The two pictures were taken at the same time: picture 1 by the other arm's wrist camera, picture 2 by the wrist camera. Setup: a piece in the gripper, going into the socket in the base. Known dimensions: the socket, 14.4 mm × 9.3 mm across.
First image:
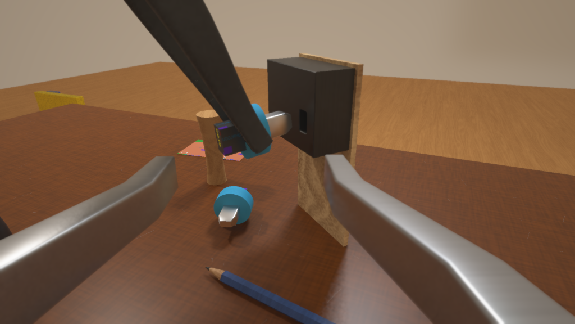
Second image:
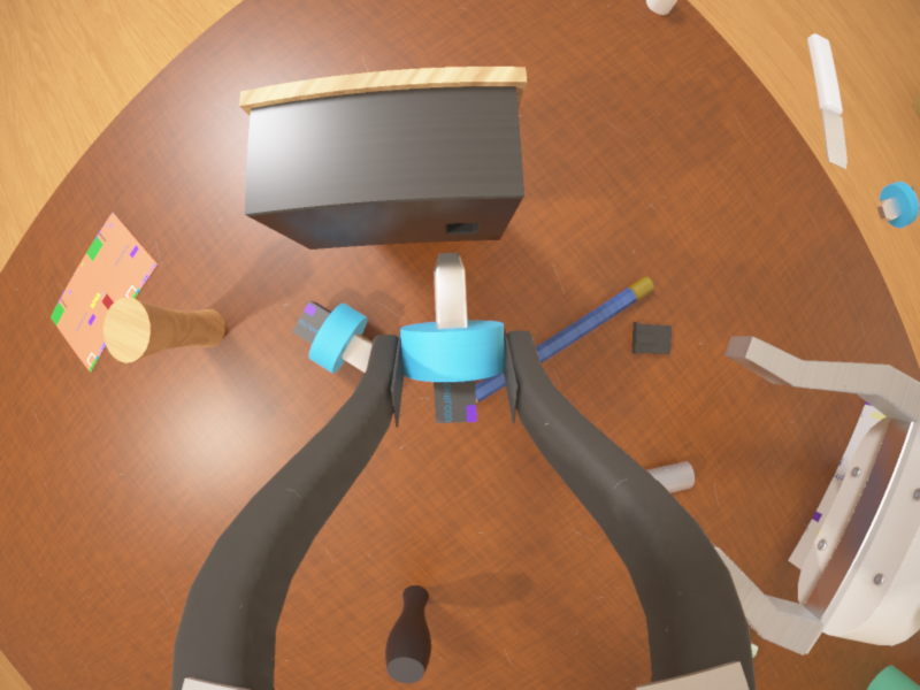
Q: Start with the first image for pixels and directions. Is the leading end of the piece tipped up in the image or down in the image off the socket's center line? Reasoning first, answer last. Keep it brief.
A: Leading end at (289, 120)
30 mm back along its center line: (246, 132)
If it were straight, that would be at (246, 127)
The difference has a component of 4.9 px down in the image
At about 1.66 px/mm, that's 4.9 / 1.66 = 3.0 mm
Its rear end leans asin(3.0 / 30) = 6° that way, so its leading end points up in the image
Answer: Up

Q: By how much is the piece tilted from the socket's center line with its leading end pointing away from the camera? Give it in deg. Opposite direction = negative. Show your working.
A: If it were straight, the piece would be seen about 63° from end-on
It's seen about 64° from end-on
Its rear end leans 64 - 63 = 1° away from the camera, so its leading end points towards the camera
Answer: -1

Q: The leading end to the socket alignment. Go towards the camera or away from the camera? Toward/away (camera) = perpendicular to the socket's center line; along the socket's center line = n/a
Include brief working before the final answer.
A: The first image: leading end at (289, 120), socket at (302, 121)
The second image: leading end at (448, 253), socket at (462, 228)
Let g be the gap along the axis, d the offset away from the first image's camera, and s the offset downward in the first image
s ≈ -2.2 mm
In the first image it looks 8.3 mm out along the axis: 0.87 g + 0.49 d = 8.3
In the second image it looks -4.3 mm across the axis (right is positive): -0.95 d + 0.31 s = -4.3
Solving: g = 7.4 mm, d = 3.8 mm
Answer: Towards
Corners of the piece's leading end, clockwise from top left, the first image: (286, 112), (291, 114), (292, 127), (288, 125)
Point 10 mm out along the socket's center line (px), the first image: (289, 123)
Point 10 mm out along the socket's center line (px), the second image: (463, 262)
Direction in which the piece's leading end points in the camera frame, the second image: [-0.05, -0.99, -0.15]
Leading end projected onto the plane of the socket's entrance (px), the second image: (447, 228)
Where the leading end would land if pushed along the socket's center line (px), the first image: (299, 118)

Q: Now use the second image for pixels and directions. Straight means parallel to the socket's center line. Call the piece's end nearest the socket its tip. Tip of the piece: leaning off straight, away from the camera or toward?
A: Toward
